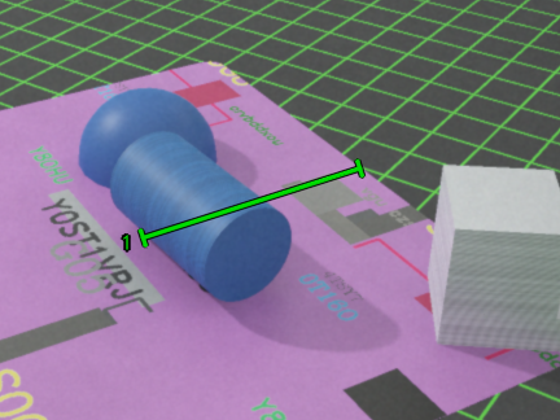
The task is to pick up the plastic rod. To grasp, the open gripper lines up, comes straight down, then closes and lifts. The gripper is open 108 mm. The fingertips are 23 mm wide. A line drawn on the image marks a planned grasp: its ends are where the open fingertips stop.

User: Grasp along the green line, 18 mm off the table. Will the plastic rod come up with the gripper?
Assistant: Yes.
